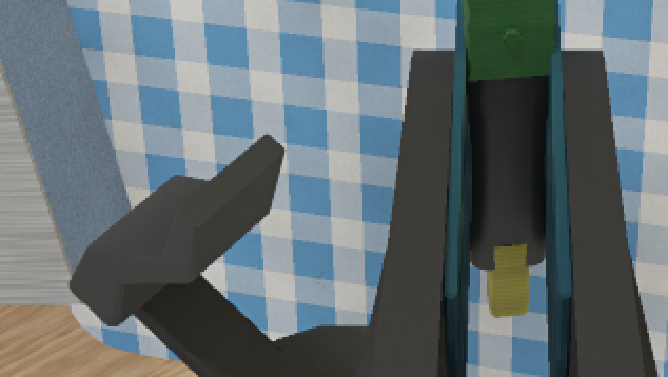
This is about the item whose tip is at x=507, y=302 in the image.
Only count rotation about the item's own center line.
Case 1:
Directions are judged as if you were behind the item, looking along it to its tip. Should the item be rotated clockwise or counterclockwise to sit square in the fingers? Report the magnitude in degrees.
clockwise, 7.4 degrees
